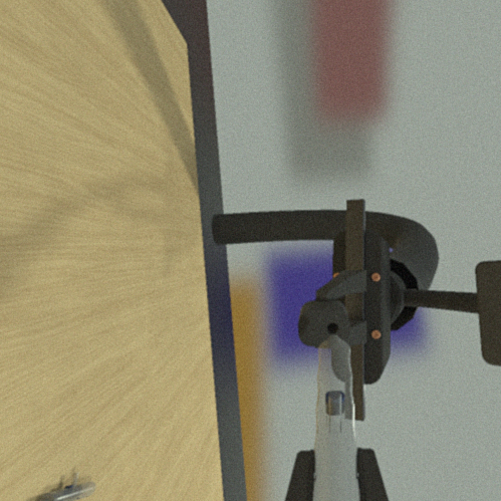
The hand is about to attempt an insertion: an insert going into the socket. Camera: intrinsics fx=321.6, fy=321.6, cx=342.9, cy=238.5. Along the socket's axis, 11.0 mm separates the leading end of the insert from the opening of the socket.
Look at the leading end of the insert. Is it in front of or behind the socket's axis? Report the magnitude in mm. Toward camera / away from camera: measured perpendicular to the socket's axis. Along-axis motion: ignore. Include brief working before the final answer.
Tip at [334, 338], socket at [332, 328]
Gap along the axis ≈ 11.0 mm
Pushed straight in, it lands at [332, 329]
Its miss has a component of 0.7 px away from the viewer
Scale that way ≈ 2.61 px/mm
Offset = 0.7 / 2.61 = 0.3 mm
Answer: 0.3 mm behind
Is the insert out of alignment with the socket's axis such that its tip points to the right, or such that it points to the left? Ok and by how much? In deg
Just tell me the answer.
5 degrees right
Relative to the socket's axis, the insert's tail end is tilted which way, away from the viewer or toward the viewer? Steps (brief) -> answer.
Tip at [334, 338]
30 mm back along its center line: [335, 421]
If it were straight, that would be at [340, 379]
The difference has a component of 46.4 px away from the viewer
At about 3.81 px/mm, that's 46.4 / 3.81 = 12.2 mm
Its tail end leans asin(12.2 / 30) = 24° that way, so its tip points toward the viewer
Answer: away
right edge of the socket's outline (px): [338, 327]
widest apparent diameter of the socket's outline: 11 px
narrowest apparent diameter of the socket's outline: 11 px
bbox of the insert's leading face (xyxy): [328, 334, 339, 343]
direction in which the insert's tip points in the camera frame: [-0.04, -0.44, 0.90]
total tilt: 25 degrees
